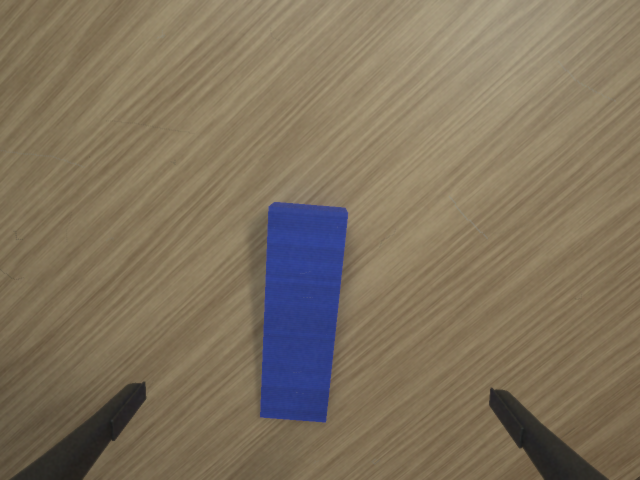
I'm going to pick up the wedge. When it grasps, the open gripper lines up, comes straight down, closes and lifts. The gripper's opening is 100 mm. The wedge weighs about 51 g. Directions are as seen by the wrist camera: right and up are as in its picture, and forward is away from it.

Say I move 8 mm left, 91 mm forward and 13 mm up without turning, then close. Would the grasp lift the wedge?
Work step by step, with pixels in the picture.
Open fingertips: (201, 302) and (403, 305)
Their height above the table: 7 mm
Way in: clear.
The fingers overlap it by 9 mm from their tips.
Width at the pads: 34 mm
Once gripped, the pads press on it head-on.
Weight: about 51 g
Center of mass: (302, 291), 7 mm horizontally from the middle of where it's gripped
The pads can hold that.
Answer: Yes.

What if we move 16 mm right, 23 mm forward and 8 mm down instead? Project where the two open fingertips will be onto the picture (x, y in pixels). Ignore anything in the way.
(218, 390) and (509, 395)
